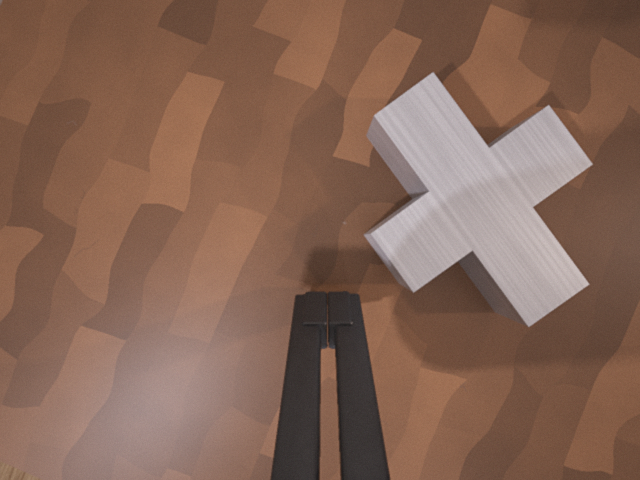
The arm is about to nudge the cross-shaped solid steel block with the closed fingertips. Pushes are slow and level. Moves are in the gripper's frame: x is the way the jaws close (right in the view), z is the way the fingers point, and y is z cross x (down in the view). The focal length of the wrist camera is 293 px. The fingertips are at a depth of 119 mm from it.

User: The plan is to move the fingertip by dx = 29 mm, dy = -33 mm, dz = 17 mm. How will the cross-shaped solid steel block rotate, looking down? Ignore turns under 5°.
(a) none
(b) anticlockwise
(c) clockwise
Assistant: c

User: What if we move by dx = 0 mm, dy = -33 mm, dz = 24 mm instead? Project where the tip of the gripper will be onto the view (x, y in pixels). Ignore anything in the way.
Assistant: [325, 205]
